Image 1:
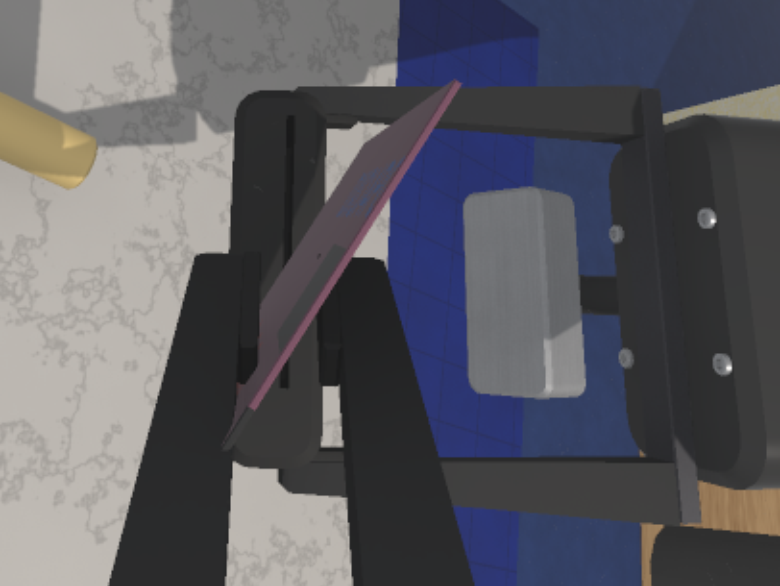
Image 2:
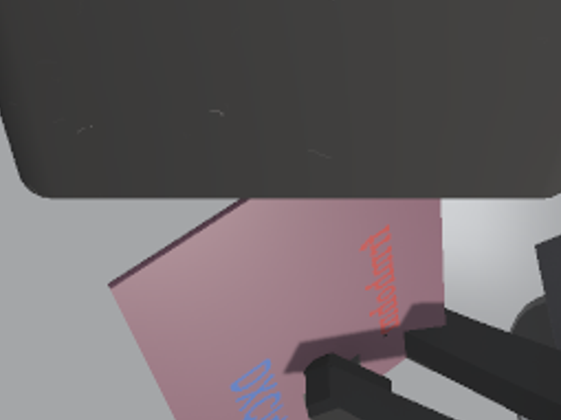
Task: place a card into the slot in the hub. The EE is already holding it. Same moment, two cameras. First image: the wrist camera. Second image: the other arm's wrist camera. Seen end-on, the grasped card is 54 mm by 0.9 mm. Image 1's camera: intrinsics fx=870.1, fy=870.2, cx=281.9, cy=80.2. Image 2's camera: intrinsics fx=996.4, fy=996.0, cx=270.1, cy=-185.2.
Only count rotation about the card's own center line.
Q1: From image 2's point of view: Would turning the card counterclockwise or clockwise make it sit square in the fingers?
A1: Clockwise
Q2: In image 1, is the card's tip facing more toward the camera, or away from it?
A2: Away
